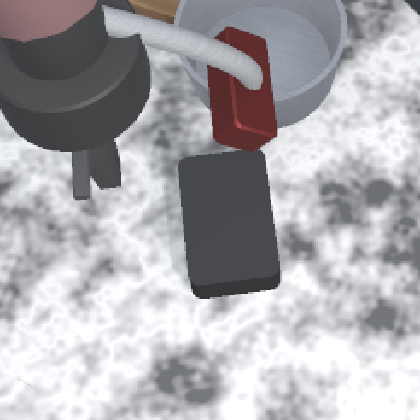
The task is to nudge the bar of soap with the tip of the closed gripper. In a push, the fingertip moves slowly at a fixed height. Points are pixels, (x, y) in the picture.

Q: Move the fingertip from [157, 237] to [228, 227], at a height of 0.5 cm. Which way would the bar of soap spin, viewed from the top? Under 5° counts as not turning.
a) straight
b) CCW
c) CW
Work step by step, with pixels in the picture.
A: In the picture, it goes mostly right.
The center of mass is at [229, 222].
The push's line passes through the center of mass.
Pushing right, through the center of mass, slides it with almost no turn.
Answer: a
